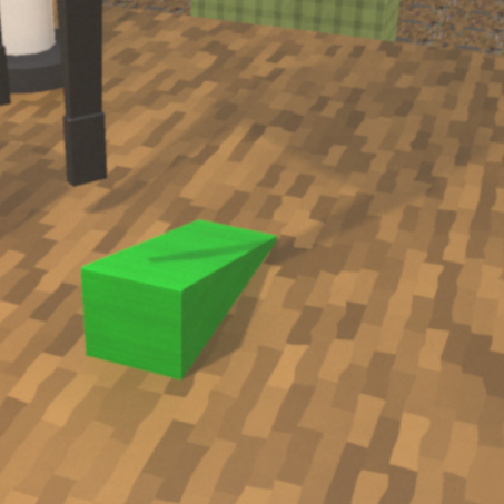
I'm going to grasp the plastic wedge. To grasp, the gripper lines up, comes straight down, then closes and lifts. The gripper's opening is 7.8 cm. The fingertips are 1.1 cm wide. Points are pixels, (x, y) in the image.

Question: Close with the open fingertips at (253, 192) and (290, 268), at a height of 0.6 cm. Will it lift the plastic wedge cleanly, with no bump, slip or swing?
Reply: No.
